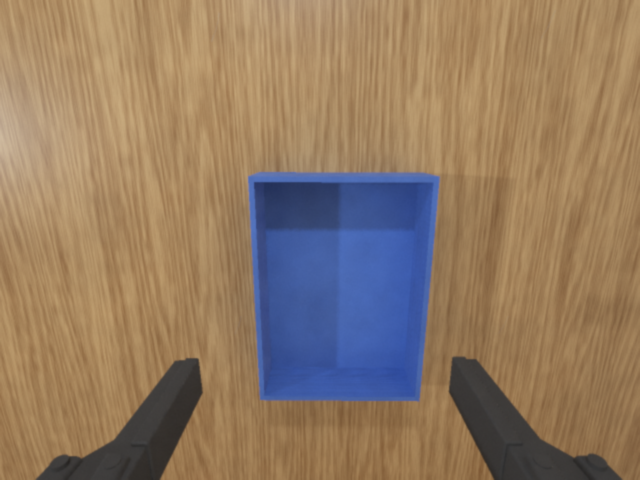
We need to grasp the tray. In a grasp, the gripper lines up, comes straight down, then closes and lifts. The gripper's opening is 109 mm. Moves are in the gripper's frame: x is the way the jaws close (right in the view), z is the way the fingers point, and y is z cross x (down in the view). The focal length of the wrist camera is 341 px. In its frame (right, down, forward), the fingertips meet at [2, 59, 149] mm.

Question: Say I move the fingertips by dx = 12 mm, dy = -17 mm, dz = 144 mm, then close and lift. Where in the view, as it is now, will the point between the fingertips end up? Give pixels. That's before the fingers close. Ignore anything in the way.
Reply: [338, 245]

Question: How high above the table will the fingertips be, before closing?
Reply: 10 mm

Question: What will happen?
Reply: A finger hits the tray on the way in.
